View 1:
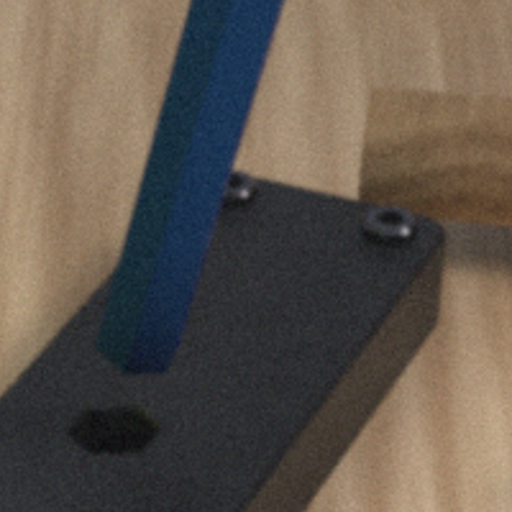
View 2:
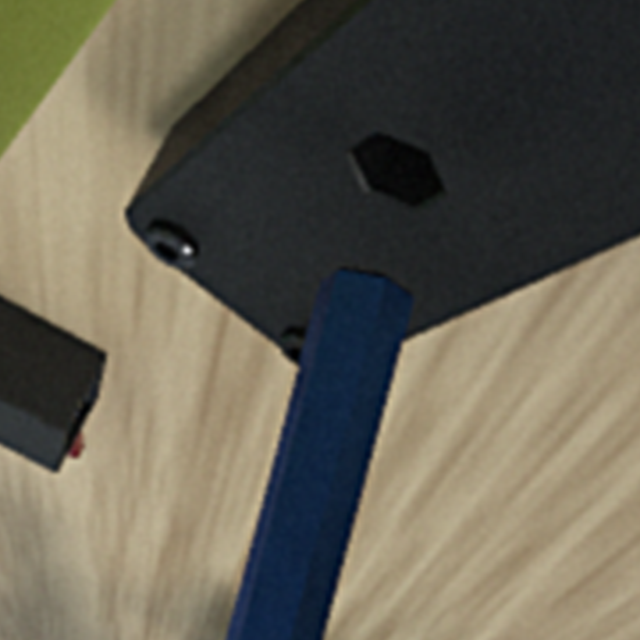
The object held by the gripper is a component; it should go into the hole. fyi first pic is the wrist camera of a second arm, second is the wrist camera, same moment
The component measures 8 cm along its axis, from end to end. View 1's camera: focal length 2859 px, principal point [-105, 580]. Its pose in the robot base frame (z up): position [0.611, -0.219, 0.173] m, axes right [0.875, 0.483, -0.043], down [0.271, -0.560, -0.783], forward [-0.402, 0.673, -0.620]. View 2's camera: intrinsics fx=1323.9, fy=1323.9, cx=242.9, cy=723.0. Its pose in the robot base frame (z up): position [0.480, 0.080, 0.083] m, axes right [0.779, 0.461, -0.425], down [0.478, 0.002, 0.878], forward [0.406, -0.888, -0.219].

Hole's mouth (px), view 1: [113, 428]
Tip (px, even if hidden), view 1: [135, 349]
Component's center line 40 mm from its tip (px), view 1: [230, 27]
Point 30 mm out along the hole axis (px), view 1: [114, 158]
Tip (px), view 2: [368, 284]
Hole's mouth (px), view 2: [396, 173]
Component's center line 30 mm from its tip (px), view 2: [277, 627]
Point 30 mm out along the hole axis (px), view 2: [246, 467]
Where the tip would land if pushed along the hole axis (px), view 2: [415, 191]
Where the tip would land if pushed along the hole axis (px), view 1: [134, 435]
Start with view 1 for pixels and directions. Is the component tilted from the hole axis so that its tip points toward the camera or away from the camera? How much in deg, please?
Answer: Away, 13 deg
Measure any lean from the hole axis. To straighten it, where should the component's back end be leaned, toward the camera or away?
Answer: It should be leaned away from the camera.
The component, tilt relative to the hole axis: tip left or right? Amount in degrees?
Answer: Left, 11 deg
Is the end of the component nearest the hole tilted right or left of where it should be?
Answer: left
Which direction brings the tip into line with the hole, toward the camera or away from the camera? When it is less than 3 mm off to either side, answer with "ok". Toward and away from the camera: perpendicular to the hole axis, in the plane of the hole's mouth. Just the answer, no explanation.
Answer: ok
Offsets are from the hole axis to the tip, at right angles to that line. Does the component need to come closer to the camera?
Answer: No.
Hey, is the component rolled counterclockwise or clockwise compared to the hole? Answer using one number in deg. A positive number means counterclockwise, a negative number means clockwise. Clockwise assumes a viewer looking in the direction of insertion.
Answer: 9
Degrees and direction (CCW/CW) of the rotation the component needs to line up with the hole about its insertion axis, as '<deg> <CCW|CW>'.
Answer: 9 CW
